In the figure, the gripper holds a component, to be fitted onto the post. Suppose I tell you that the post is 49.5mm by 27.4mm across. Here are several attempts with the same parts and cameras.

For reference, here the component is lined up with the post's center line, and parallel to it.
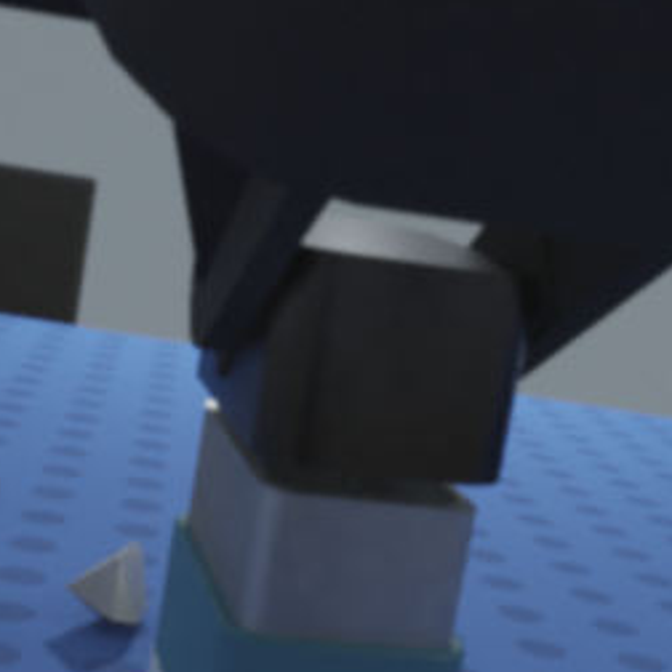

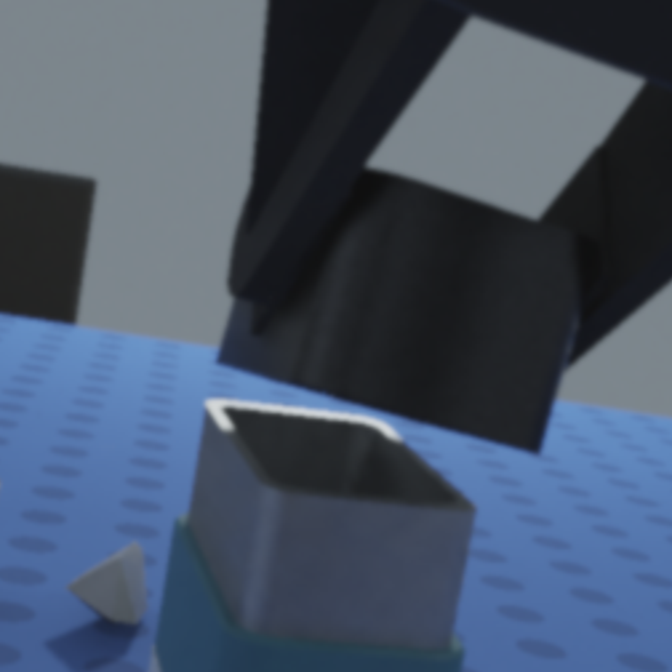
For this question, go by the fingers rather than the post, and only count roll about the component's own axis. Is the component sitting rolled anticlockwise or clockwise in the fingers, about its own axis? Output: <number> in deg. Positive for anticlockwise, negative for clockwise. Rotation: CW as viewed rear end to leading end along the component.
0
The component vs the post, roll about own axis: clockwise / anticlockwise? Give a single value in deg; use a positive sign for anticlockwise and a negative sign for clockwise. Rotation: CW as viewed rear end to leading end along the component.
0
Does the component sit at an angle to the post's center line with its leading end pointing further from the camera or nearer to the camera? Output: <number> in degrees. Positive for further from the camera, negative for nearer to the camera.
-11
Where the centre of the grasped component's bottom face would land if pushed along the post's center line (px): (352, 465)
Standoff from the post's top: 8.0 mm

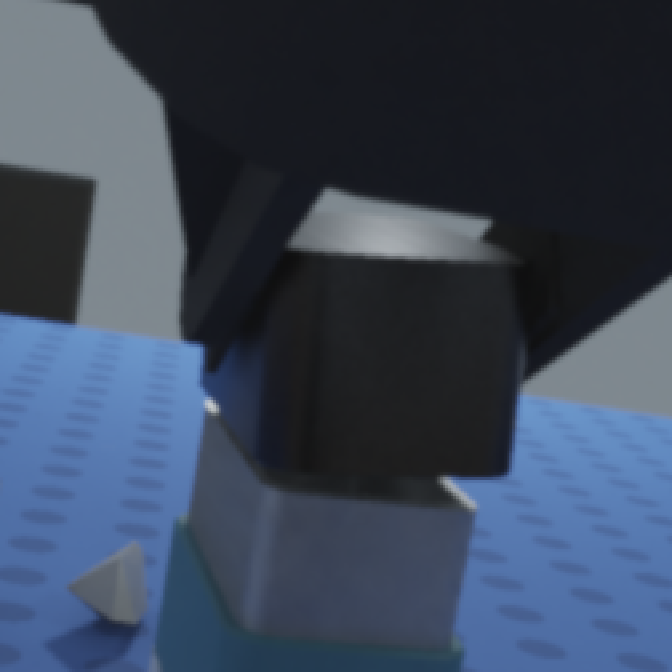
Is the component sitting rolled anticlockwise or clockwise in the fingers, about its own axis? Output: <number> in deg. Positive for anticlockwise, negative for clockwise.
0
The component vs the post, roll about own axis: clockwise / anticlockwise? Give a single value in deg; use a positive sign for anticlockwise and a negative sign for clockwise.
0
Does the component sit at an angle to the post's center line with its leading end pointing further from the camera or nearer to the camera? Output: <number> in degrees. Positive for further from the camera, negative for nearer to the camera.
1
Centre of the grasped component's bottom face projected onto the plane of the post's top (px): (335, 455)
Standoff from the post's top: 4.3 mm

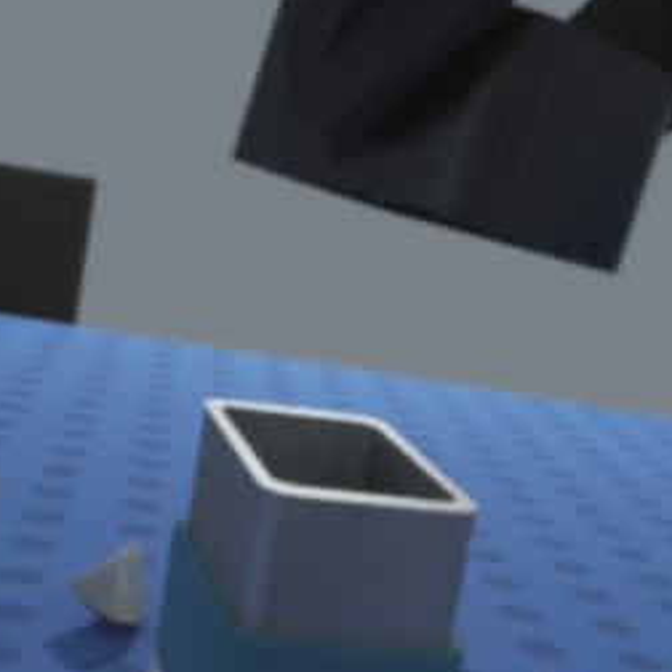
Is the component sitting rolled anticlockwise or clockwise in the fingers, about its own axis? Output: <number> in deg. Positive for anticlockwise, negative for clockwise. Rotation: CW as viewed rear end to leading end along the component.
4
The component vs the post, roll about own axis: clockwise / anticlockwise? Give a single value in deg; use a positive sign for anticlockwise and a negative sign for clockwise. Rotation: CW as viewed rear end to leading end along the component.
23
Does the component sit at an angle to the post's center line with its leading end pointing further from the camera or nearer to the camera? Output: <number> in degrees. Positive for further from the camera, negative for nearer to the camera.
-5
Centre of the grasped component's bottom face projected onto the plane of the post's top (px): (372, 449)
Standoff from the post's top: 32.5 mm

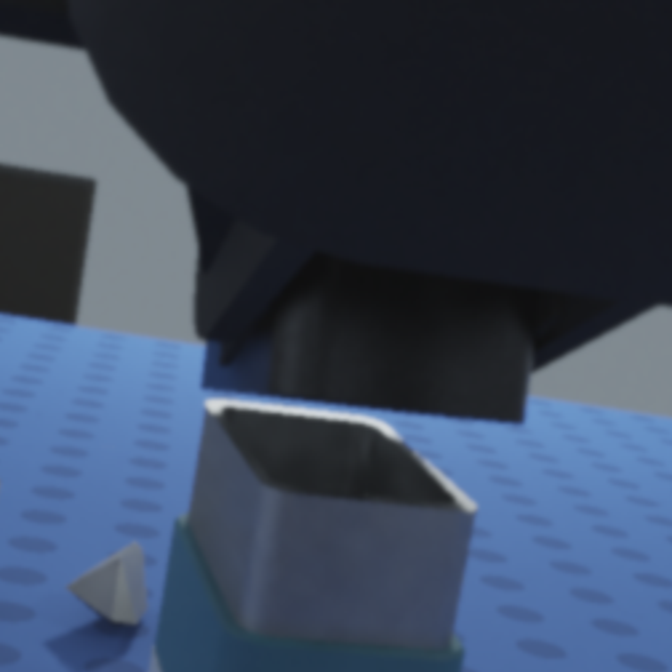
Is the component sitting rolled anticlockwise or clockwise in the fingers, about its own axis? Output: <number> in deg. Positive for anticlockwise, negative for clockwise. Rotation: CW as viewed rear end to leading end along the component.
0
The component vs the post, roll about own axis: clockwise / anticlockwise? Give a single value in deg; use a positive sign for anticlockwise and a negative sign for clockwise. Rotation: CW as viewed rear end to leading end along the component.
0
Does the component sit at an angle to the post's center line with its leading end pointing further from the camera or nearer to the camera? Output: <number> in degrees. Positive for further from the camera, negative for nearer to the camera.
-11
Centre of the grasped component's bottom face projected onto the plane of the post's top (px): (338, 459)
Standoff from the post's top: 7.2 mm

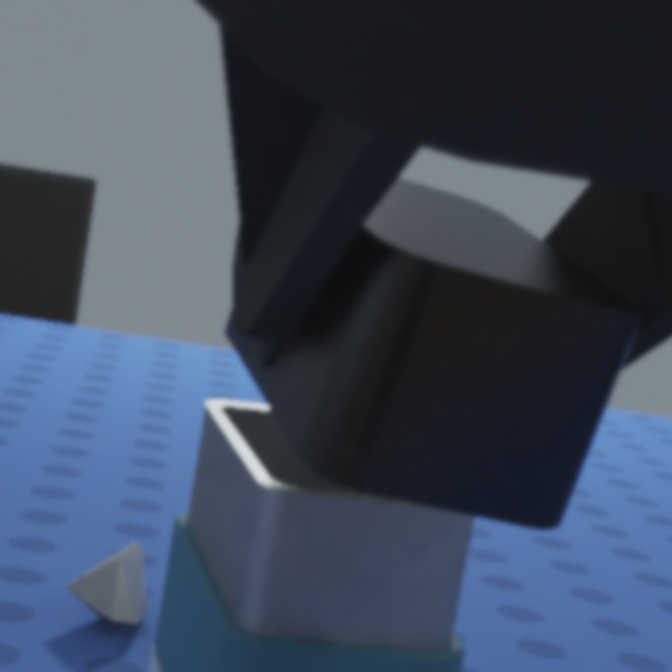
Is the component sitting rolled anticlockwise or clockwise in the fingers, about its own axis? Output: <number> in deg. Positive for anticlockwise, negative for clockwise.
3
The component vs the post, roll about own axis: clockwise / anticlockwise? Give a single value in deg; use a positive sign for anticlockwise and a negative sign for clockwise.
3
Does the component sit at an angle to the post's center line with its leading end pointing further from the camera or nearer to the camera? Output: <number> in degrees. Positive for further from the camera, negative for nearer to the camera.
5
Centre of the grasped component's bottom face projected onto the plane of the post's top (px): (365, 487)
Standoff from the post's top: 8.6 mm
